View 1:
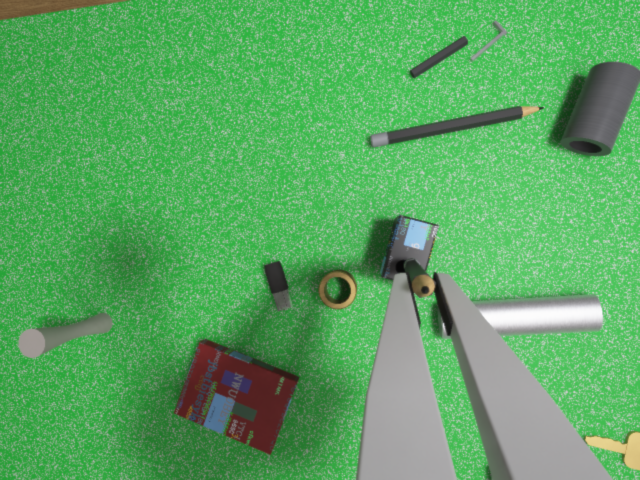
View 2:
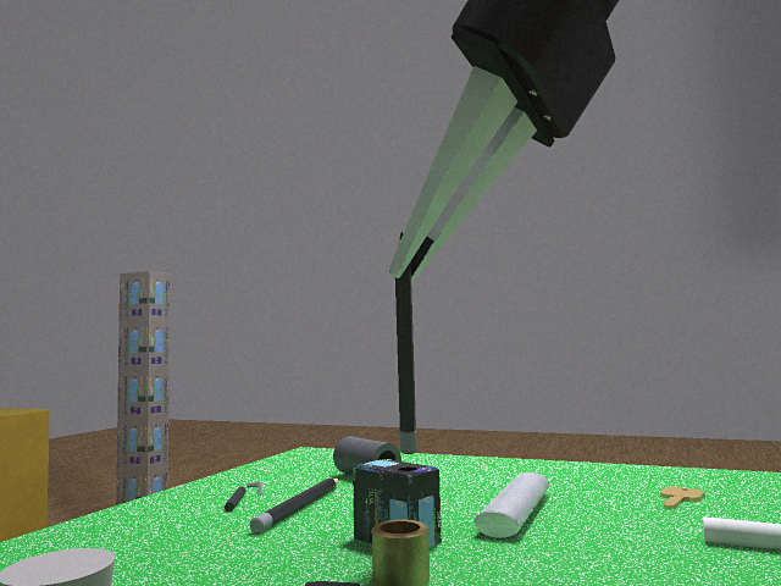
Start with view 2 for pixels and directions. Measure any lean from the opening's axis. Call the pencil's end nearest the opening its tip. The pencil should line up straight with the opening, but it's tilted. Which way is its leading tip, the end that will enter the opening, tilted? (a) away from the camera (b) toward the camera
a
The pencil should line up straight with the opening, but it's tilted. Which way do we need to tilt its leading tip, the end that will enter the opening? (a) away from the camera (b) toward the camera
b
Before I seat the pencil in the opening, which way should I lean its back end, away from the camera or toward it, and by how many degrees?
Away from the camera, by 5 degrees.
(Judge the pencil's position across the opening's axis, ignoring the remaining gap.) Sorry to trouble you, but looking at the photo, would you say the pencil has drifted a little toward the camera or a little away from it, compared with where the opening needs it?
away
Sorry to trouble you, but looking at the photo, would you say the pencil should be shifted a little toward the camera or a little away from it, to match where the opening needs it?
toward
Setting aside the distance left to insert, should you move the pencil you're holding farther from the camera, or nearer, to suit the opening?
Nearer
